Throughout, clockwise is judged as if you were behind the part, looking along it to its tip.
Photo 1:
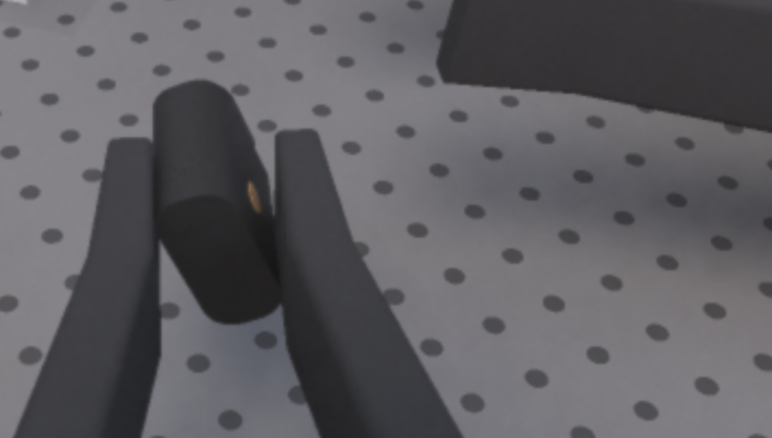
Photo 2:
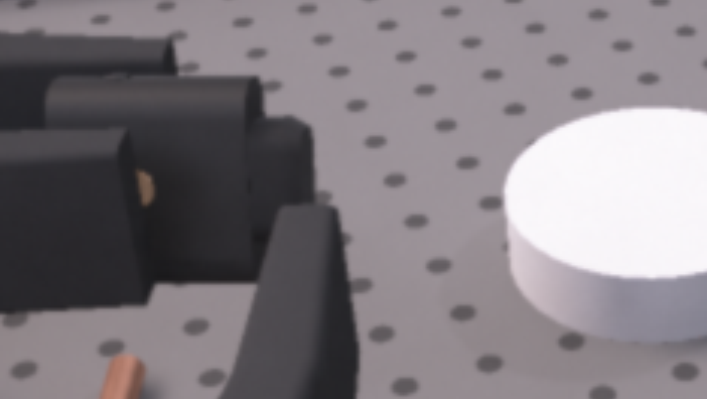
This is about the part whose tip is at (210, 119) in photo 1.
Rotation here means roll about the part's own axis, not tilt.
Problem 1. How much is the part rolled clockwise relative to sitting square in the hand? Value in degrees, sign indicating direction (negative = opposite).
-20.2
